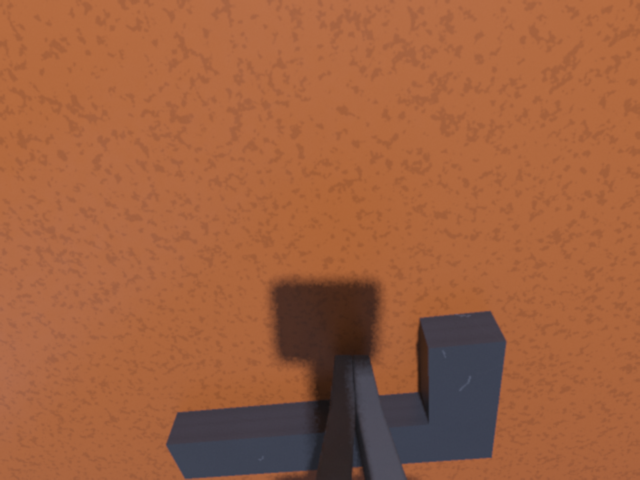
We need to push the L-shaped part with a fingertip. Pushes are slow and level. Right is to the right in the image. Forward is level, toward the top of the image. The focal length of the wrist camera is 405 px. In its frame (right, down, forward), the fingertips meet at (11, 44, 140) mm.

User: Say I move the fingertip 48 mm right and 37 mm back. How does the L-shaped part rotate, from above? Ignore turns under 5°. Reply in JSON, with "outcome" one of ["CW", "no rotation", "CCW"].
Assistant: {"outcome": "CW"}

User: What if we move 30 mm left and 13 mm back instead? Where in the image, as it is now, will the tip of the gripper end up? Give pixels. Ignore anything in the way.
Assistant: (267, 390)

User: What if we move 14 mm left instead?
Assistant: (312, 365)
